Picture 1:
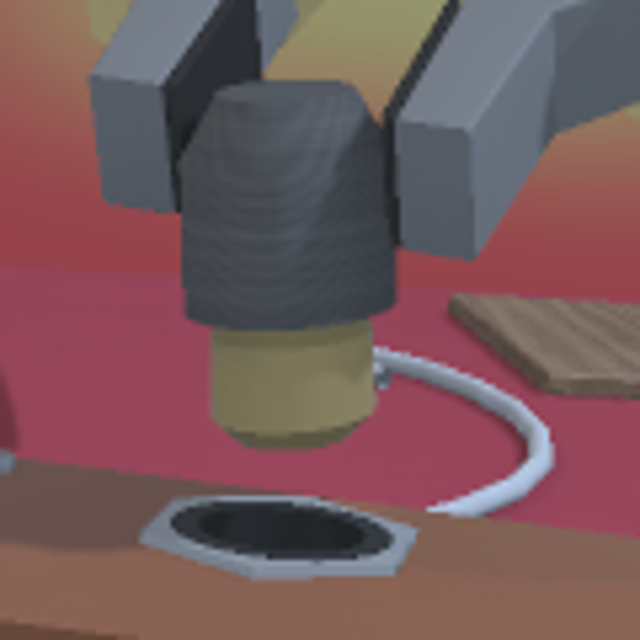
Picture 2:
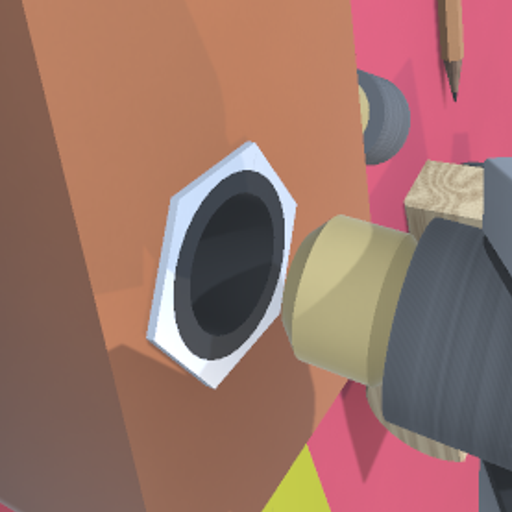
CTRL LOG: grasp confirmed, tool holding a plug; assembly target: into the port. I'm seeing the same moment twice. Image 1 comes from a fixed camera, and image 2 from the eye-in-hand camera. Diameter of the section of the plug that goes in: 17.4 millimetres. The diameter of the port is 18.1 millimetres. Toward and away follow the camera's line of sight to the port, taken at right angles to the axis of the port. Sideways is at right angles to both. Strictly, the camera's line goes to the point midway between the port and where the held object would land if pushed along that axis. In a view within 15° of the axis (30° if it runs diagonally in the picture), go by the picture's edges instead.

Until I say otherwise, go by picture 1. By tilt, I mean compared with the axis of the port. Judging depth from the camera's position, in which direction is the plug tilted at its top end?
Toward the camera's position
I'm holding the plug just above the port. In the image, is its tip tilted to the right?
Yes
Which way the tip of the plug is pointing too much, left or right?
It points too much to the right.
